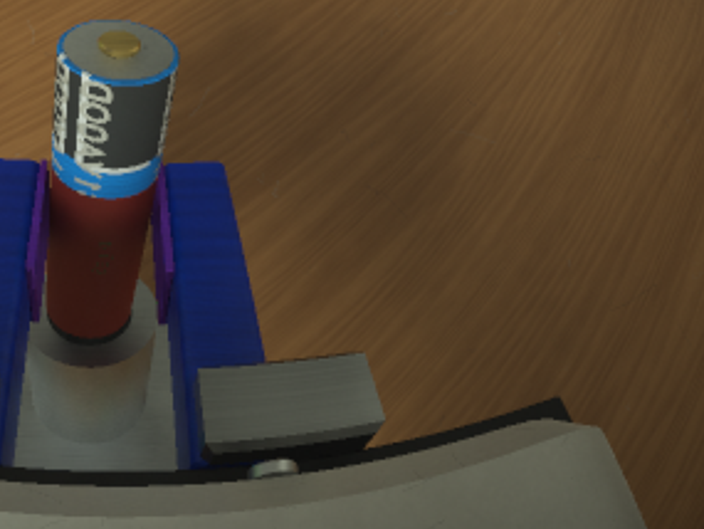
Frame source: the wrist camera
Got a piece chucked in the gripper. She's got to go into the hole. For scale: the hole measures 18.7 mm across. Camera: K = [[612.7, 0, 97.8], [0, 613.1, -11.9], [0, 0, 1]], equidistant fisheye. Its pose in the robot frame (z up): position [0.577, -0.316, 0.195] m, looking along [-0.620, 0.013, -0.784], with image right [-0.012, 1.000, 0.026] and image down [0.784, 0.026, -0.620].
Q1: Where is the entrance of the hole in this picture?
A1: (89, 311)
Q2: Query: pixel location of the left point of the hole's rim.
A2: (47, 310)
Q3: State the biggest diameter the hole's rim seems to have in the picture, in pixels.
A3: 84 px
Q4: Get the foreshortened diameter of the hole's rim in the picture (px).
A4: 65 px
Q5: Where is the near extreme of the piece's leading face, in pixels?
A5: (88, 339)
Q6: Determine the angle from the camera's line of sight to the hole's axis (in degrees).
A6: 36°
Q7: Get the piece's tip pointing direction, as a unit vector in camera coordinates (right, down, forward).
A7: [-0.08, 0.90, 0.44]
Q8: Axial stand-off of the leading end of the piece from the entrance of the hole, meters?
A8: 0.0051 m
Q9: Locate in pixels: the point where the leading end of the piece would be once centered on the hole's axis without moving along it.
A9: (89, 298)
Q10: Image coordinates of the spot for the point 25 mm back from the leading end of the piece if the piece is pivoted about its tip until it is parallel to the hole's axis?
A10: (88, 225)
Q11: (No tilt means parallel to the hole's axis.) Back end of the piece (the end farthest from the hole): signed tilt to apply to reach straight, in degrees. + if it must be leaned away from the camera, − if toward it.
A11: 2°
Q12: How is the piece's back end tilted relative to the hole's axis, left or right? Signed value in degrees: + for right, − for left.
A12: +4
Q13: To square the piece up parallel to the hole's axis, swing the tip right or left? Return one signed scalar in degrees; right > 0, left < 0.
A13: +4
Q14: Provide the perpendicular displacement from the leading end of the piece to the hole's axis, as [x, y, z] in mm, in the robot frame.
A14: [-1.4, 0.2, -0.7]
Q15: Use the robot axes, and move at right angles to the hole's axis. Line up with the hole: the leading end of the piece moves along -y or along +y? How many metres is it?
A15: +y, 0.0002 m
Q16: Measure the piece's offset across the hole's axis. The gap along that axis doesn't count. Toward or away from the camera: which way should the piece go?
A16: Away from the camera
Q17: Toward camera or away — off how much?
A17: 1.6 mm toward the camera.
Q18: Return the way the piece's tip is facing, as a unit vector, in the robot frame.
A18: [0.43, -0.05, -0.90]
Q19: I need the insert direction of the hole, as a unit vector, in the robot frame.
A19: [0.47, 0.02, -0.88]
